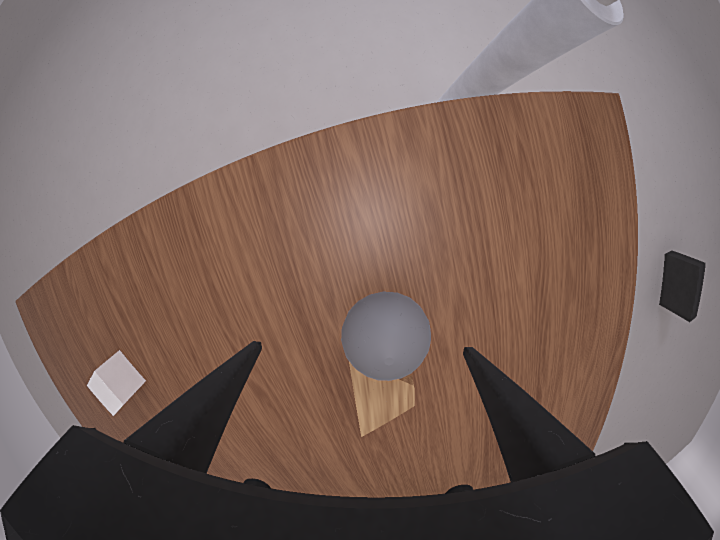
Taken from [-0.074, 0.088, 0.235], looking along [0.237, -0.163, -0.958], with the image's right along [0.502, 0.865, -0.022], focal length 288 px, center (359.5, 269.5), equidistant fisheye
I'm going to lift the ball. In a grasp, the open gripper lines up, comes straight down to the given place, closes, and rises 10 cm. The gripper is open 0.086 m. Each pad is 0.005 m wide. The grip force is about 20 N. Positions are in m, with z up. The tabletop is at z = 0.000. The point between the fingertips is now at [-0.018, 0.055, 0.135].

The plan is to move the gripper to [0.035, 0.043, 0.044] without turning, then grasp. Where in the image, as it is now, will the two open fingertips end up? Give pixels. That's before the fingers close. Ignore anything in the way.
[329, 342] and [439, 343]

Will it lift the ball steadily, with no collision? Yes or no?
Yes

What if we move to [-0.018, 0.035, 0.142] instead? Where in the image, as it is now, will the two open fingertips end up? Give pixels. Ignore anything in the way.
[225, 369] and [426, 381]

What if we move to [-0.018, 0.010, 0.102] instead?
[225, 343] and [371, 353]
